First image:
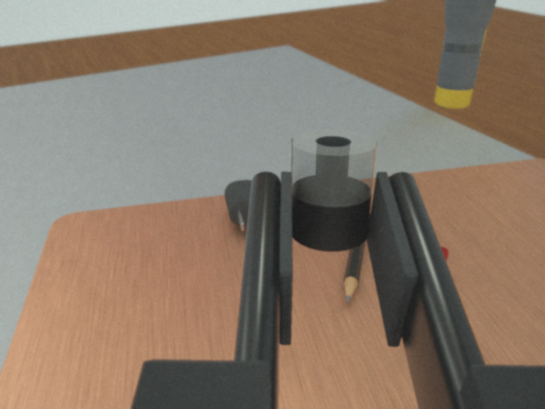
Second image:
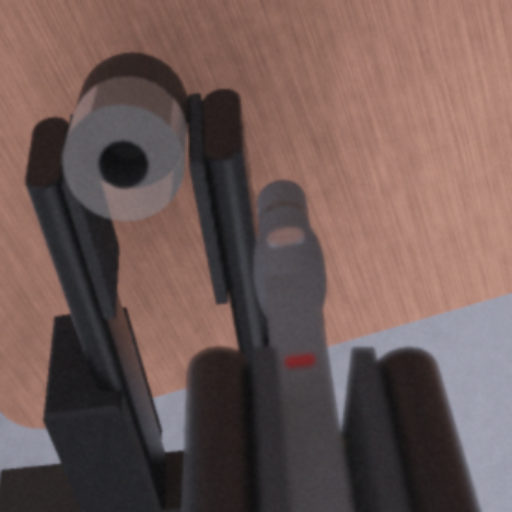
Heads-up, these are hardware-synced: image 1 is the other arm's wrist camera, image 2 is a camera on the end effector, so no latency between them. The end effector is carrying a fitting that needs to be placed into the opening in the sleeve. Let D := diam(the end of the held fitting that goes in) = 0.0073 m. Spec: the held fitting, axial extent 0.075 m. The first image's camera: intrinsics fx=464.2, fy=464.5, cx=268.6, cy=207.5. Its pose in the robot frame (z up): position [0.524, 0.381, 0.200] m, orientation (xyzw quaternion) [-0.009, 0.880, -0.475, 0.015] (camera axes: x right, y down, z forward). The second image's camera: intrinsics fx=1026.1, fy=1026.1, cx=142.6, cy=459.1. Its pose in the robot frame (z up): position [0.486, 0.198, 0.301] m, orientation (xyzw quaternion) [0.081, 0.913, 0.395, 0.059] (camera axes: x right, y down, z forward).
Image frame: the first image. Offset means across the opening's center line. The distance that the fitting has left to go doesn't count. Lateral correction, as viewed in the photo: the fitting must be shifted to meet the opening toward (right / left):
Left
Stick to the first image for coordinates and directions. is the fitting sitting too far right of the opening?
yes
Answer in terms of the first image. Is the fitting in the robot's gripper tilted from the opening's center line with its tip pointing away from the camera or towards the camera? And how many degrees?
0 degrees
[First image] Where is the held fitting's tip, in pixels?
(455, 86)
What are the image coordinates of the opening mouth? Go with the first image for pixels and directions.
(333, 141)
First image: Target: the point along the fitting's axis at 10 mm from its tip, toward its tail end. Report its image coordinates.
(464, 36)
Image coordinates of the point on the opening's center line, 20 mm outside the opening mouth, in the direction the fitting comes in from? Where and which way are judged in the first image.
(338, 50)
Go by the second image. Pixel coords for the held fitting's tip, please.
(281, 201)
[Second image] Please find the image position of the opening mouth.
(123, 165)
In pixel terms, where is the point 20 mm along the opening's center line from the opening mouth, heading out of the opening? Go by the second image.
(112, 223)
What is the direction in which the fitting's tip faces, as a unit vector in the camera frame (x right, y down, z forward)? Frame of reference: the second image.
[0.05, -0.64, 0.76]
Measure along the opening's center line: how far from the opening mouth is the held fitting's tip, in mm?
13 mm
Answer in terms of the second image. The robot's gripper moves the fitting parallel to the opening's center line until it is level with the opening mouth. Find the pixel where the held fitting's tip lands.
(278, 164)
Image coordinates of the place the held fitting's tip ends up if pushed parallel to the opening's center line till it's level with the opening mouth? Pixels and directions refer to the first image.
(445, 146)
